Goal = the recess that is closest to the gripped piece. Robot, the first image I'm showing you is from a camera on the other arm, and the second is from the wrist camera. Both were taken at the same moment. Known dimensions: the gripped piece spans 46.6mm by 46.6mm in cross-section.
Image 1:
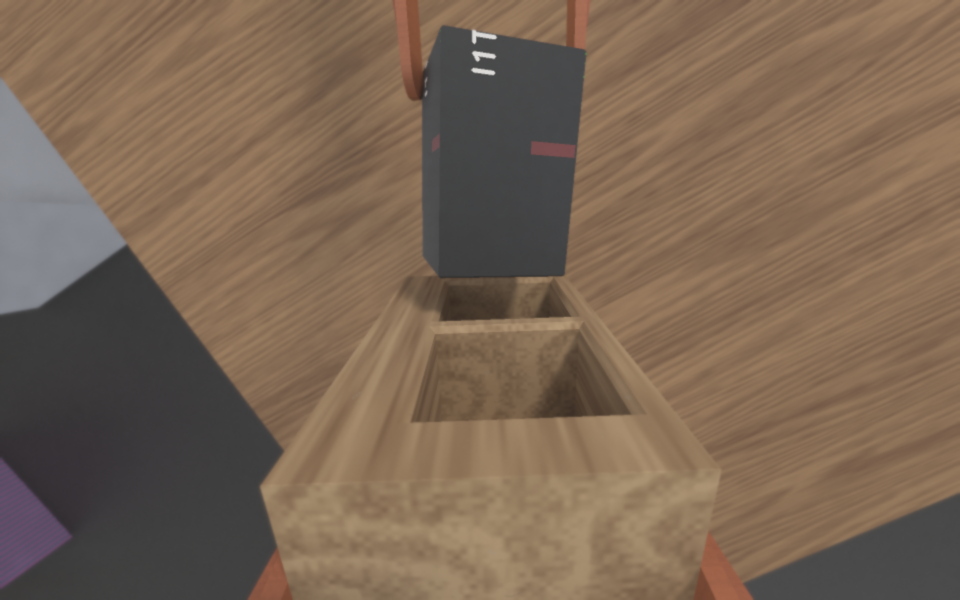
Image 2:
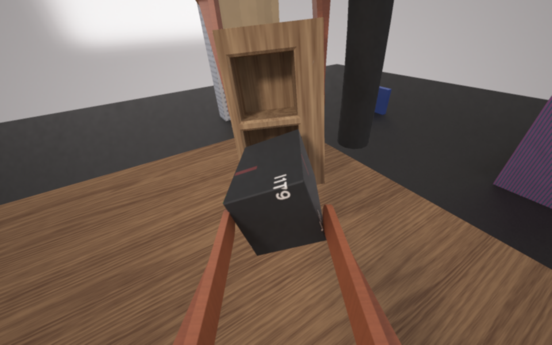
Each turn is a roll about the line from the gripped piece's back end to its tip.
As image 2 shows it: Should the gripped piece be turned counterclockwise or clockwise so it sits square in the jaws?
clockwise
